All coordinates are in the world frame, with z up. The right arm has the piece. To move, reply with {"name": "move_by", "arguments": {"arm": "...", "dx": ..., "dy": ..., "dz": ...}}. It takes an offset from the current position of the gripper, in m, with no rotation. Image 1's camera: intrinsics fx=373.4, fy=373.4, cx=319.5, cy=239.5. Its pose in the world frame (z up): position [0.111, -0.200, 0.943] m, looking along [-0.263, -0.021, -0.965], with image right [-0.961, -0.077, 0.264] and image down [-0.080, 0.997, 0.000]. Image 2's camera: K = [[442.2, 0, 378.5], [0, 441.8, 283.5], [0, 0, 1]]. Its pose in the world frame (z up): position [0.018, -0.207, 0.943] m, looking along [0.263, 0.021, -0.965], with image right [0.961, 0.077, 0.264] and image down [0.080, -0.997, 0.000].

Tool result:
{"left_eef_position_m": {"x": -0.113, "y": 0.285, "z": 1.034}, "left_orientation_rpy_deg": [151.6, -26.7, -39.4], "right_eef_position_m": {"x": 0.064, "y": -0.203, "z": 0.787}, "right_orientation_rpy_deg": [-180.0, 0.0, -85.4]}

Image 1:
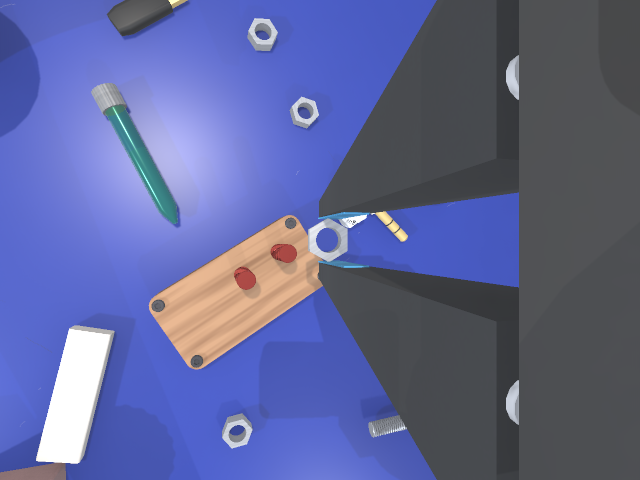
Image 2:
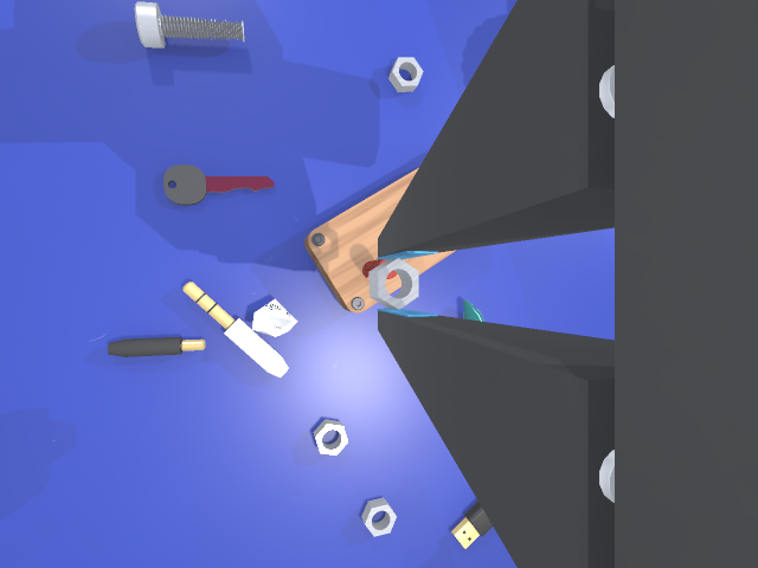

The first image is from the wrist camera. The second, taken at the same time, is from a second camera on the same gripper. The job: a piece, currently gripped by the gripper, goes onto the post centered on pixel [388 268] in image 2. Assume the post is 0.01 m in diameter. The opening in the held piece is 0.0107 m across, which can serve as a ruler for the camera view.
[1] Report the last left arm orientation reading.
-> [151.6, -26.7, -39.4]
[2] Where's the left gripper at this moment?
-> {"x": -0.113, "y": 0.285, "z": 1.034}
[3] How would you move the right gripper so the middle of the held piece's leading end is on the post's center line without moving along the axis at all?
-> {"name": "move_by", "arguments": {"arm": "right", "dx": 0.010, "dy": 0.008, "dz": 0.000}}
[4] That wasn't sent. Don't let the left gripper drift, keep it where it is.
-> {"name": "move_by", "arguments": {"arm": "left", "dx": 0.000, "dy": 0.000, "dz": 0.000}}
